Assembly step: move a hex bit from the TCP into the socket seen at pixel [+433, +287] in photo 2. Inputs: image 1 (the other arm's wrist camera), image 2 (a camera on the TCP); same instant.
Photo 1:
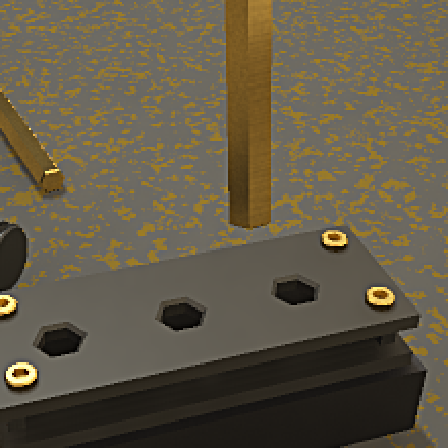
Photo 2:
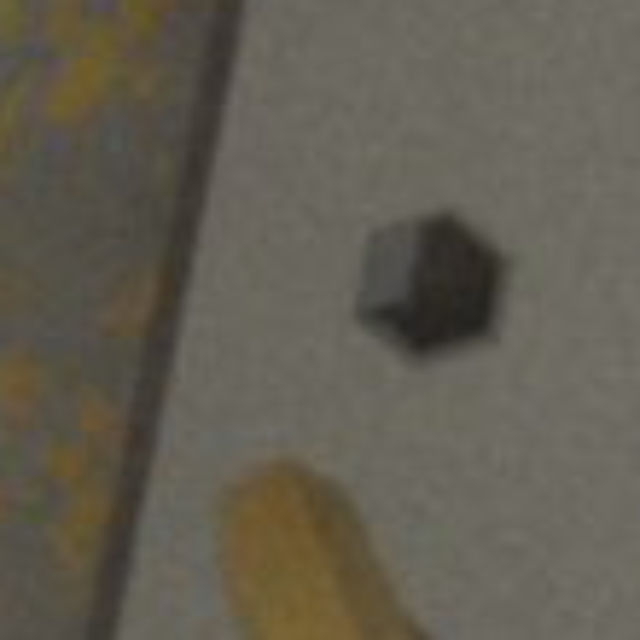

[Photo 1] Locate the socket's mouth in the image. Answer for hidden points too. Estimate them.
(181, 313)
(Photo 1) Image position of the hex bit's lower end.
(249, 220)
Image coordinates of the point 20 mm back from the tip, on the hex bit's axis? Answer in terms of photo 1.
(248, 104)
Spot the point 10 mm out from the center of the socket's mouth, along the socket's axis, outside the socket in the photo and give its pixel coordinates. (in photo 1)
(181, 269)
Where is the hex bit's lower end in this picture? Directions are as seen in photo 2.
(281, 525)
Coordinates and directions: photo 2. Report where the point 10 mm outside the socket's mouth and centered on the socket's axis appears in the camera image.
(434, 318)
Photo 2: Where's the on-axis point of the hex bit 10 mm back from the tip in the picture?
(300, 576)
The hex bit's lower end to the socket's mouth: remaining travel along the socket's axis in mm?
22.2 mm
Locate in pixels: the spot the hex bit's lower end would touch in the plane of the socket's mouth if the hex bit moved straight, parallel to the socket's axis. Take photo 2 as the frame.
(295, 436)
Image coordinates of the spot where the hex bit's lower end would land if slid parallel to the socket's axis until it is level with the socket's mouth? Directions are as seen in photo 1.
(244, 322)
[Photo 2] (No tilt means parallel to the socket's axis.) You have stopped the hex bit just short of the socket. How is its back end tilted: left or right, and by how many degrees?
Right, 7°
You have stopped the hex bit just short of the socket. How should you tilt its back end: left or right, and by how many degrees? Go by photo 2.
Left, 7°
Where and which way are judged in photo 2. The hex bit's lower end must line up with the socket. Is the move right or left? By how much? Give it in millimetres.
7.9 mm right
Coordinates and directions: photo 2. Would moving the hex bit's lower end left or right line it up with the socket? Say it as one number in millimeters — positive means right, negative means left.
7.9
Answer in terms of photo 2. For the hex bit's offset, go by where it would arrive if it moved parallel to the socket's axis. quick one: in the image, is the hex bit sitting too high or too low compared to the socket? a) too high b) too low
b
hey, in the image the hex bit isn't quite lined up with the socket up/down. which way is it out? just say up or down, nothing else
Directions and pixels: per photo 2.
down
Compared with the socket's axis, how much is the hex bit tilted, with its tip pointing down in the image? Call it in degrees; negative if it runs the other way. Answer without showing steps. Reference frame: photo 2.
-2
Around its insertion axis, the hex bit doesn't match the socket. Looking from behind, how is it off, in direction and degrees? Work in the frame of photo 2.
Counter-clockwise by 9°
